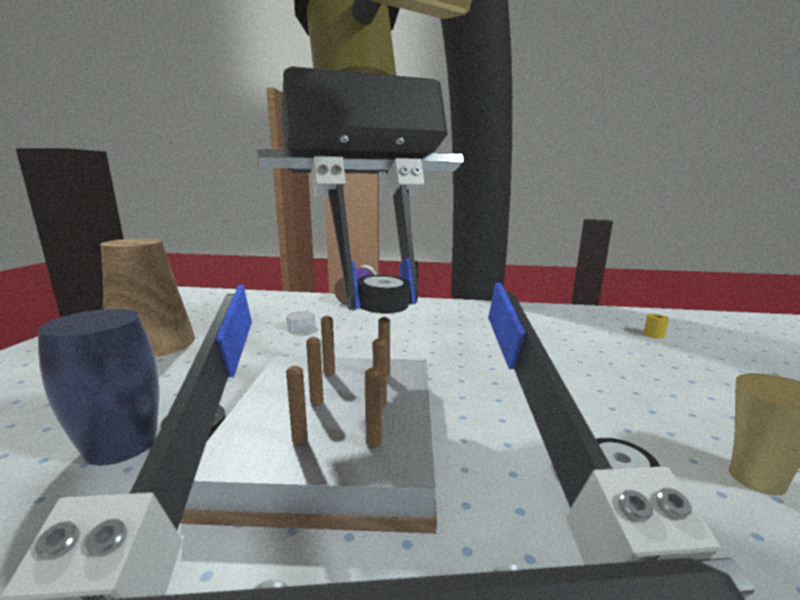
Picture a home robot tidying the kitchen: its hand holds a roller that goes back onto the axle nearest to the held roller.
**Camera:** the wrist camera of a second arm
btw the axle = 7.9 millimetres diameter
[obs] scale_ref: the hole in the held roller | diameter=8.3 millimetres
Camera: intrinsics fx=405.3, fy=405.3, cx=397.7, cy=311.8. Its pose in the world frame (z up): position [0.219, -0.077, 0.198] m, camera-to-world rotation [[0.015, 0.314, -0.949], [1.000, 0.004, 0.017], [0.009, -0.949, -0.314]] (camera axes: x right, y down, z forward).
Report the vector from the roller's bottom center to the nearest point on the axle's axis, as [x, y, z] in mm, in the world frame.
[3.2, 1.2, 0.0]

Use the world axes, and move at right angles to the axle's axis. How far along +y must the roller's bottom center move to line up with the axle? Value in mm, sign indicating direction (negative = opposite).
1.2

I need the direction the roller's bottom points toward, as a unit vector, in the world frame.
[-0.02, -0.05, -1.00]

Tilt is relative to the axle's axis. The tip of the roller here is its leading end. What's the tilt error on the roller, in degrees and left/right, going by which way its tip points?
3.1° left
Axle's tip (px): [384, 317]
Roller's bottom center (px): [382, 305]
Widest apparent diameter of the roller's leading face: 53 px
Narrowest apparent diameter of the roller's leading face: 17 px
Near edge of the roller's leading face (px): [382, 314]
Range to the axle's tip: 25.1 cm
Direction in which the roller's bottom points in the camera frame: [-0.06, 0.94, 0.33]
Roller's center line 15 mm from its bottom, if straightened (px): [382, 281]
